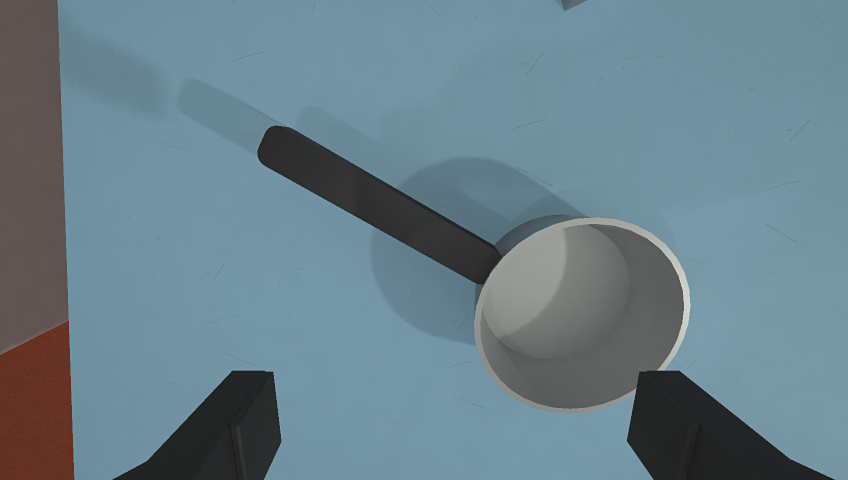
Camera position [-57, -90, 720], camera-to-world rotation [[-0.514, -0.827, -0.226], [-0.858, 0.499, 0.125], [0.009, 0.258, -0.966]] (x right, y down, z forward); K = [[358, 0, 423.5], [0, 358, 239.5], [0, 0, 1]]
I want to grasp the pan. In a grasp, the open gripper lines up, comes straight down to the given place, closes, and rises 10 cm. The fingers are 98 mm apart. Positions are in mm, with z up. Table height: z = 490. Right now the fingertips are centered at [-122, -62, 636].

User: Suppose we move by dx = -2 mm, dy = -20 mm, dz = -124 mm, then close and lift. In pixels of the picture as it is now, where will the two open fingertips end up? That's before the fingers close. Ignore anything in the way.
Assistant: [386, 249] and [547, 250]

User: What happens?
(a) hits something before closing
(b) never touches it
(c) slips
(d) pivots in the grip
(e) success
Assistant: d

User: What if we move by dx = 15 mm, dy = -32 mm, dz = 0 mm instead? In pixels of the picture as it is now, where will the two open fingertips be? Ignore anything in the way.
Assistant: [343, 311] and [724, 311]

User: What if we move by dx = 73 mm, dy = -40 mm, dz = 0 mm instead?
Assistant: [222, 79] and [674, 83]
